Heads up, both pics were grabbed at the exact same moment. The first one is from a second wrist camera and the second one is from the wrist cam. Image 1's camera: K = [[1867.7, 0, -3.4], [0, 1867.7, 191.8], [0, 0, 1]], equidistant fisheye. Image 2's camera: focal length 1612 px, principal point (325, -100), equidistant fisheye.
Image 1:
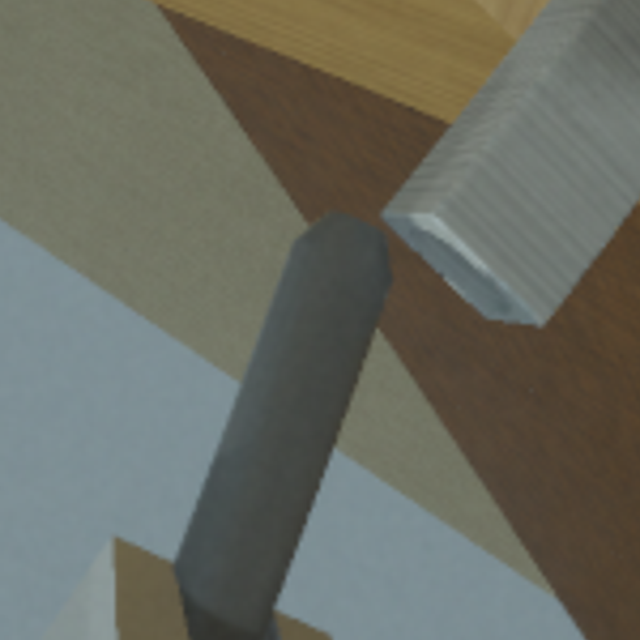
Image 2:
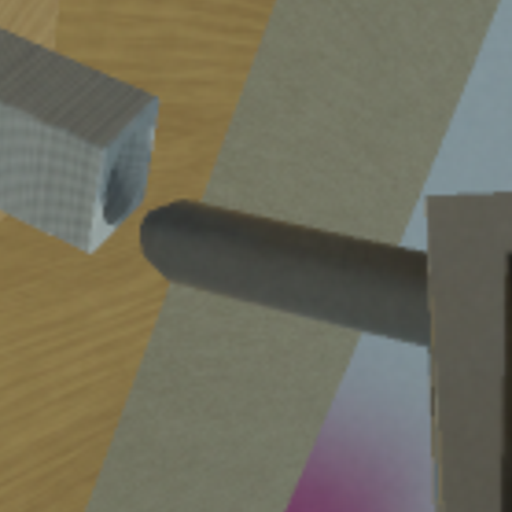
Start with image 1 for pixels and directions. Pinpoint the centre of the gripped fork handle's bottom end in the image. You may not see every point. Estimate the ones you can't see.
(355, 224)
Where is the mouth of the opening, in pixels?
(459, 270)
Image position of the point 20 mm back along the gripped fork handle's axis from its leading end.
(285, 421)
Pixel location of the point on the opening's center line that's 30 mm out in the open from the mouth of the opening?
(261, 516)
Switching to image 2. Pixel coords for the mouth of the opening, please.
(126, 176)
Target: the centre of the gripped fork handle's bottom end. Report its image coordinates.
(152, 234)
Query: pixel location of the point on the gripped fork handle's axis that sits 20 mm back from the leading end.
(294, 269)
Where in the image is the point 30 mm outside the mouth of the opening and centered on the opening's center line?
(362, 280)
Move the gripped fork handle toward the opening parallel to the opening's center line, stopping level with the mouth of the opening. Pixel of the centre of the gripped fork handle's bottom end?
(131, 225)
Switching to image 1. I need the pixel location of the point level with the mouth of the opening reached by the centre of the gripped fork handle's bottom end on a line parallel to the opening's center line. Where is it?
(373, 202)
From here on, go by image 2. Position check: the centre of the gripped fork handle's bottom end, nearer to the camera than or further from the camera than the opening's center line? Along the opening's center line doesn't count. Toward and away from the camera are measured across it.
further
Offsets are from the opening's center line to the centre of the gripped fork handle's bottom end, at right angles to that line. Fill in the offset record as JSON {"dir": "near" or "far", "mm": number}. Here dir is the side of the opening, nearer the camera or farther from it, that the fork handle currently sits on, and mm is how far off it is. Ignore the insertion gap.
{"dir": "far", "mm": 9}
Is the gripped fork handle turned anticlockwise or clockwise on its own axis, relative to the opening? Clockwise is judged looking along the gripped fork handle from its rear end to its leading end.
clockwise
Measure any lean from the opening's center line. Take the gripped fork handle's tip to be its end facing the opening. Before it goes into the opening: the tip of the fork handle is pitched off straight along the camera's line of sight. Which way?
Away from the lens
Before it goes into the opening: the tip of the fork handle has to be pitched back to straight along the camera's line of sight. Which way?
Toward the lens
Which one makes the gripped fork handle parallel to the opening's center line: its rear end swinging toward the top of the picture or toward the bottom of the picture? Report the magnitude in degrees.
9.0° down
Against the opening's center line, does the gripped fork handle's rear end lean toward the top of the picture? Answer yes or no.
yes
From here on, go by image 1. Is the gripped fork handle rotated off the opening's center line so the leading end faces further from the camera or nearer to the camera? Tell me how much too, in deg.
0.5° further
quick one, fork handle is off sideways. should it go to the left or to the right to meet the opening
to the right
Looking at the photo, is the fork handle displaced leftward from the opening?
Yes
